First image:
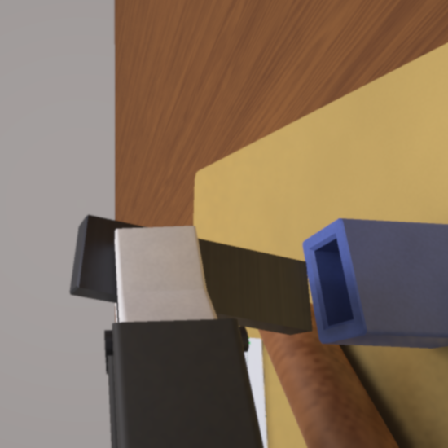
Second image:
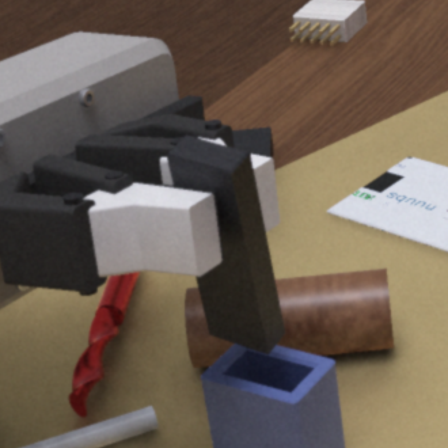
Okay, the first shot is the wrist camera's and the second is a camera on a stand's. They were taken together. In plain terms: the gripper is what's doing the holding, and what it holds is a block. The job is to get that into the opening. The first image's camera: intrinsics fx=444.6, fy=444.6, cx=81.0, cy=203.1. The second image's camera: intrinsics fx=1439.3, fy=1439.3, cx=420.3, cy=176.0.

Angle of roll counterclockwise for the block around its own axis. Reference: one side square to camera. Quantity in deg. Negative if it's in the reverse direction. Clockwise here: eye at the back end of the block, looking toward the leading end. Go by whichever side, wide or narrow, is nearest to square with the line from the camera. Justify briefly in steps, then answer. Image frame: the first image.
Across its leading end, its midline runs from (297, 267) to (302, 331)
Square to the camera, that would run from (304, 266) to (295, 331)
So it's rolled about 19° counterclockwise
So: 19
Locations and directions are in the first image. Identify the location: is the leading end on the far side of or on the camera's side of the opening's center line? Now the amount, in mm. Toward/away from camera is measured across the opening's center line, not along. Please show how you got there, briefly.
The first image: leading end at (299, 298), opening at (329, 282)
The second image: leading end at (247, 335), opening at (267, 368)
Let g be the gap along the axis, d the offset away from the first image's camera, and s the offset downward in the first image
s ≈ 4.9 mm
In the first image it looks 7.3 mm out along the axis: 0.85 g + 0.52 d - 0.01 s = 7.3
In the second image it looks -4.0 mm across the axis (right is positive): 0.8 d - 0.61 s = -4.0
Solving: g = 9.4 mm, d = -1.3 mm
So: Camera's side, 1.3 mm
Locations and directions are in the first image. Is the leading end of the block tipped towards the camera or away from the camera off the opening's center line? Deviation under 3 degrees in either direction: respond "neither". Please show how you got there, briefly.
If it were straight, the block would be seen about 62° from end-on
It's seen about 53° from end-on
Its back end leans 62 - 53 = 9° towards the camera, so its leading end points away from the camera
So: Away
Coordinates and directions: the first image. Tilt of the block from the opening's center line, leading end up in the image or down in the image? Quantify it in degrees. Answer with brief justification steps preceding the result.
Leading end at (299, 298)
50 mm back along its center line: (126, 264)
If it were straight, that would be at (117, 290)
The difference has a component of 26.1 px up in the image
At about 3.87 px/mm, that's 26.1 / 3.87 = 6.7 mm
Its back end leans asin(6.7 / 50) = 8° that way, so its leading end points down in the image
So: Down, 8 degrees
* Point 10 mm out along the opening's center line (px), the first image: (294, 280)
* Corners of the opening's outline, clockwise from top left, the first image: (311, 250), (334, 237), (351, 318), (324, 326)
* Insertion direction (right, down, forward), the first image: [1.00, 0.05, 0.04]
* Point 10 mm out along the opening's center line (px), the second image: (263, 337)
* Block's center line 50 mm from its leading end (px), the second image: (216, 193)
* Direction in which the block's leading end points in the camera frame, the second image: [0.08, 0.77, 0.64]
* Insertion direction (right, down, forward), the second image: [0.07, 0.88, 0.47]
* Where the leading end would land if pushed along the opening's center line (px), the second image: (252, 363)
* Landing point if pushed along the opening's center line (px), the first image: (333, 300)
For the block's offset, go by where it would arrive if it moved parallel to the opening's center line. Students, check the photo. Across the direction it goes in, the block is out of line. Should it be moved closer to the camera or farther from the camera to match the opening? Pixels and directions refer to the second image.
Closer
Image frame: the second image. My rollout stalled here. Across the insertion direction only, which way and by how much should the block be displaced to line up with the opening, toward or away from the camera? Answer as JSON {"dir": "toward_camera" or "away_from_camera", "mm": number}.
{"dir": "toward_camera", "mm": 3.2}
